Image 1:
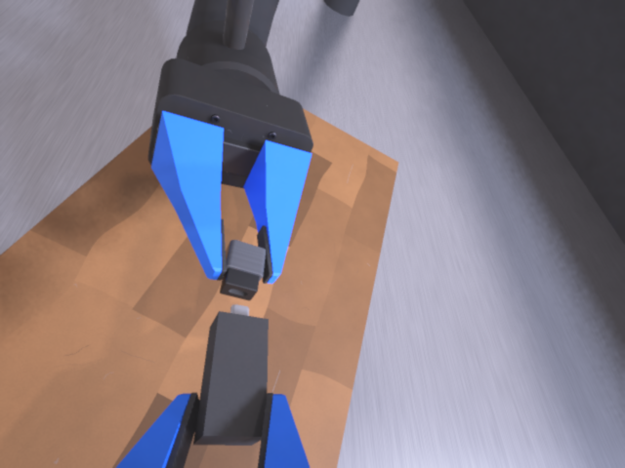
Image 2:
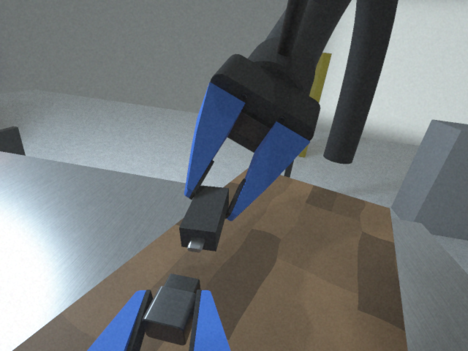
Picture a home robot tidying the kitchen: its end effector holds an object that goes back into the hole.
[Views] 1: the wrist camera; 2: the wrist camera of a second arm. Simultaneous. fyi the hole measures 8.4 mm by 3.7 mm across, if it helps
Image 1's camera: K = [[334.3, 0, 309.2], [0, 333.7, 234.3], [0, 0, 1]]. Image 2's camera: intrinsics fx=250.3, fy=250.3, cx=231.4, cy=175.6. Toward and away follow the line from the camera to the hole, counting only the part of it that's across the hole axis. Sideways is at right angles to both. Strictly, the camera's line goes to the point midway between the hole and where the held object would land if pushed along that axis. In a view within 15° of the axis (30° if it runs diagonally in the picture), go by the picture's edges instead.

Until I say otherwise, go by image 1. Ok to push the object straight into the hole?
Not yet. Swing the object's back end 4 deg left, pivoting on its tip. Move the object 2 mm left and 10 mm away from the camera. Then push it straight in.
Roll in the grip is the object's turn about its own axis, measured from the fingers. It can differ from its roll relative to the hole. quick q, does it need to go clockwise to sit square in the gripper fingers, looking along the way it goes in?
no
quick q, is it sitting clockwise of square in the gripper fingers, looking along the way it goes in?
yes
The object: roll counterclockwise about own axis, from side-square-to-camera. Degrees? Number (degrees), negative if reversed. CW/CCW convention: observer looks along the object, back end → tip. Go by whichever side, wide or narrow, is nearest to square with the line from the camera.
-15
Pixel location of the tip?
[240, 306]
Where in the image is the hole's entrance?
[238, 292]
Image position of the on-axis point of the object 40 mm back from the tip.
[231, 414]
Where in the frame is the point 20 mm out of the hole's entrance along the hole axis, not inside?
[231, 334]
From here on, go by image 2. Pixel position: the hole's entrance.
[185, 282]
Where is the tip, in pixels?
[194, 250]
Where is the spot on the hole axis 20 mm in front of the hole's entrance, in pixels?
[199, 251]
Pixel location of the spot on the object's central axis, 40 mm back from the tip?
[211, 202]
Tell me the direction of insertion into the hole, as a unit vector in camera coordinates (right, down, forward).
[-0.22, 0.49, -0.84]
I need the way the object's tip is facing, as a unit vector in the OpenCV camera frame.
[-0.16, 0.52, -0.84]
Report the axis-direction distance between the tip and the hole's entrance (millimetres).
12 mm
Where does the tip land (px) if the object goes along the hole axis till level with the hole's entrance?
[185, 269]
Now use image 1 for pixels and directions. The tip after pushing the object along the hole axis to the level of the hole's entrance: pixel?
[244, 281]
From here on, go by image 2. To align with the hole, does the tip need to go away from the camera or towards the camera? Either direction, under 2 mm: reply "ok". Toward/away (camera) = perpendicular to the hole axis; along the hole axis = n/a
away
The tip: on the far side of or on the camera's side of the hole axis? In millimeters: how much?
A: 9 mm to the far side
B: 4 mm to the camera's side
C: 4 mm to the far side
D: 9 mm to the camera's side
D
